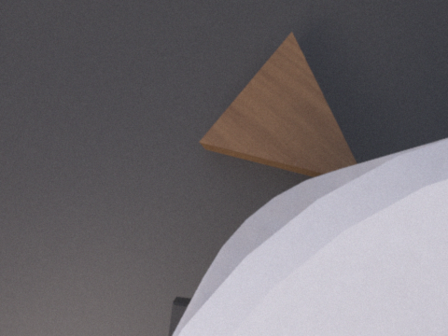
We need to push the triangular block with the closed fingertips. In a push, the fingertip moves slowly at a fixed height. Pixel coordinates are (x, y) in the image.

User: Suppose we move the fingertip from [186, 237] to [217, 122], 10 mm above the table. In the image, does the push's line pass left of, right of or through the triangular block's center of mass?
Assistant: Left of it

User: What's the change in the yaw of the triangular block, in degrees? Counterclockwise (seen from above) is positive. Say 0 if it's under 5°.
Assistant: -29
